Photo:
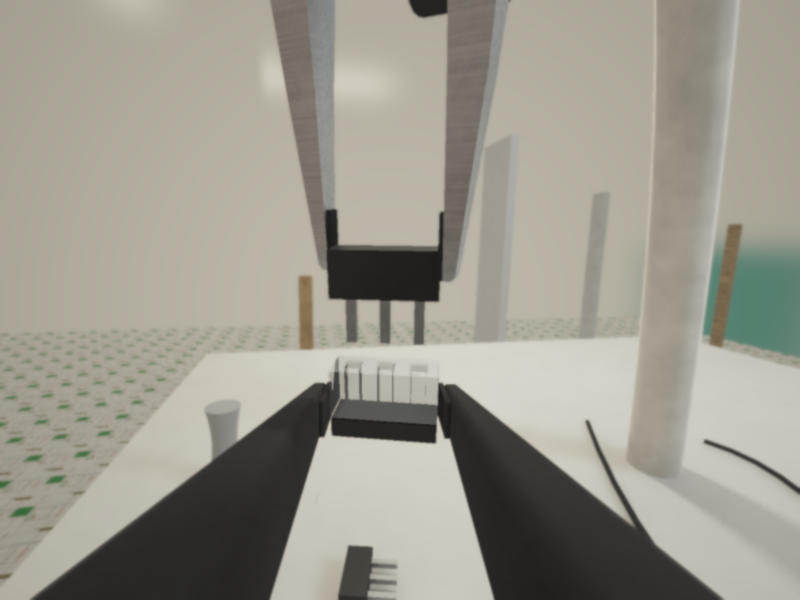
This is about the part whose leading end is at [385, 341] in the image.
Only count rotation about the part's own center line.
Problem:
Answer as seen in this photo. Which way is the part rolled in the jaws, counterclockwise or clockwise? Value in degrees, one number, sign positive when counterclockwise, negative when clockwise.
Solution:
20
